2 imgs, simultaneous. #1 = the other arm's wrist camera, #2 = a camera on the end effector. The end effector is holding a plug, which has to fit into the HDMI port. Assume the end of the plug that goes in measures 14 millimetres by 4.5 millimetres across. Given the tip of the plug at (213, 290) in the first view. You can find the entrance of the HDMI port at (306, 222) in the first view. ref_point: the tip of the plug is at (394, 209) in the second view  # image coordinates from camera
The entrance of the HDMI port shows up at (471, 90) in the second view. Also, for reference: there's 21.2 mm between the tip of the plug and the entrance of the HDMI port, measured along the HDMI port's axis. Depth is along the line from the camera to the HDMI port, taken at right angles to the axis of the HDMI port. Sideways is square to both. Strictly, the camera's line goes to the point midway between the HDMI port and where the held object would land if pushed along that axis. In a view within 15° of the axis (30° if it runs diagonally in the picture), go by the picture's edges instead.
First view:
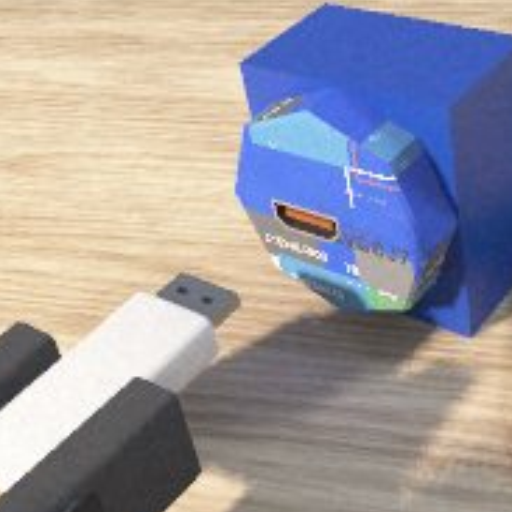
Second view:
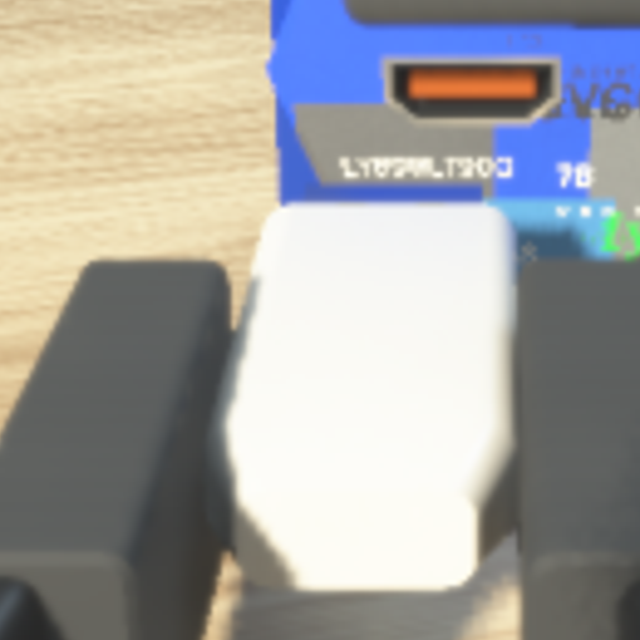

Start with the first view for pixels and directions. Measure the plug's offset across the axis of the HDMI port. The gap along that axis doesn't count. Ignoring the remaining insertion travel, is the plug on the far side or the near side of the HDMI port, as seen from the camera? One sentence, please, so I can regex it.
It is on the far side.

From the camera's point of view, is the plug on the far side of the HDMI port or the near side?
The far side
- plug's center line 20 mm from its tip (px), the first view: (136, 360)
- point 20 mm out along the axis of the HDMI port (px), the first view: (238, 283)
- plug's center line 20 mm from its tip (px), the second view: (381, 317)
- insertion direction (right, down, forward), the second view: [0.00, -0.39, 0.92]
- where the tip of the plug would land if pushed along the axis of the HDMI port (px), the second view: (405, 123)
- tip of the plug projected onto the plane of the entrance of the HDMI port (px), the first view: (284, 227)
